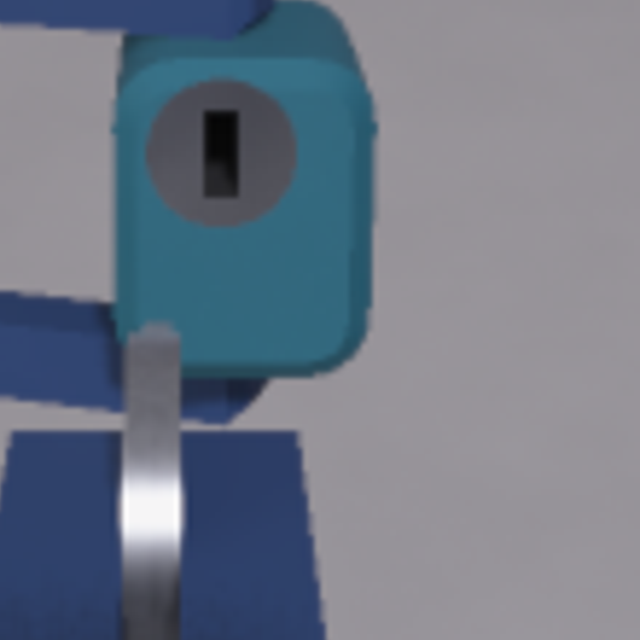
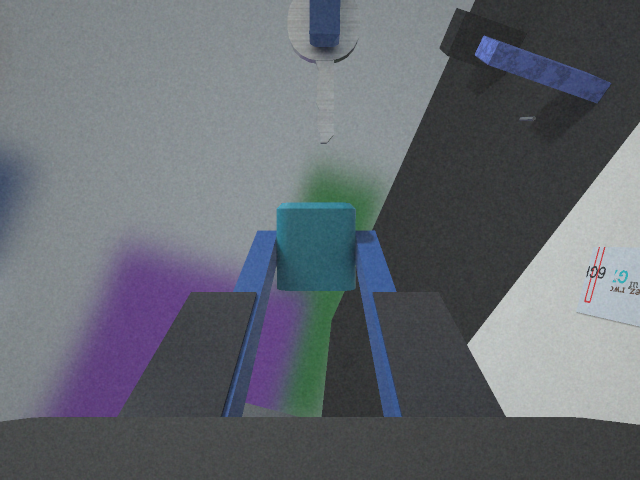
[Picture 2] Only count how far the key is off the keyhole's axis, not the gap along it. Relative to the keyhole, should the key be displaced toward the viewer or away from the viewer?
Away from the viewer
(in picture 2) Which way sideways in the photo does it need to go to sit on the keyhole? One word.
left
